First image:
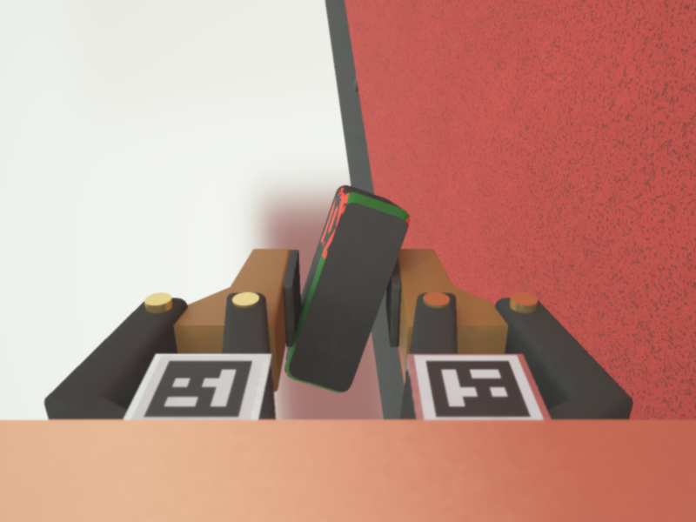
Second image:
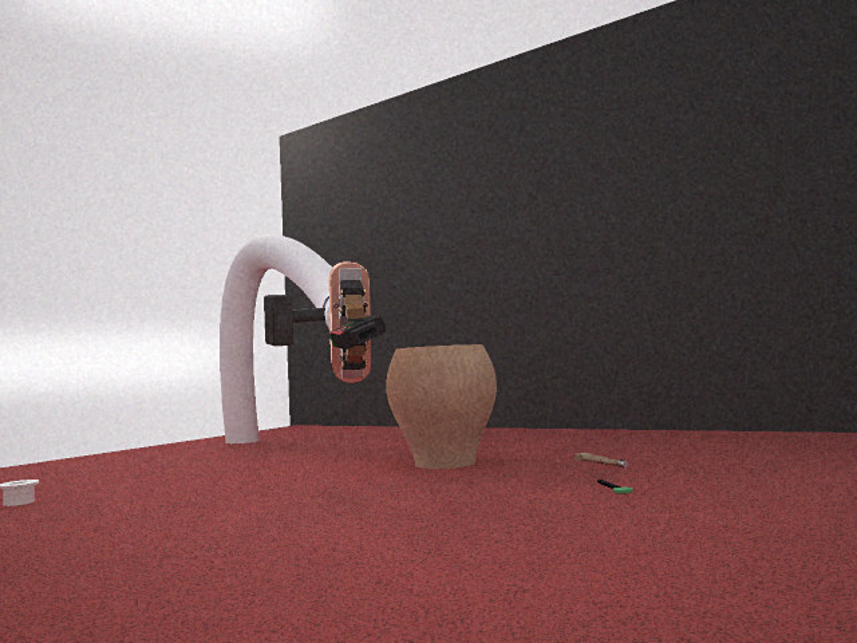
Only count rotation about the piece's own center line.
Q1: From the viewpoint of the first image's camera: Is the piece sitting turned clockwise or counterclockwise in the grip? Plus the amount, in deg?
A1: Clockwise, 19 degrees
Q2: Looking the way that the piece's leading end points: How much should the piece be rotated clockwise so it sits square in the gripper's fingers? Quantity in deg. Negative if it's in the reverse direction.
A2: -19
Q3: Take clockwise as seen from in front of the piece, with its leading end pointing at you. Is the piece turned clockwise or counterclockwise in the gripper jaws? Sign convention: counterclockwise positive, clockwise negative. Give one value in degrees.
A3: 19
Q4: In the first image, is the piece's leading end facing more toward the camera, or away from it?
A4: Away
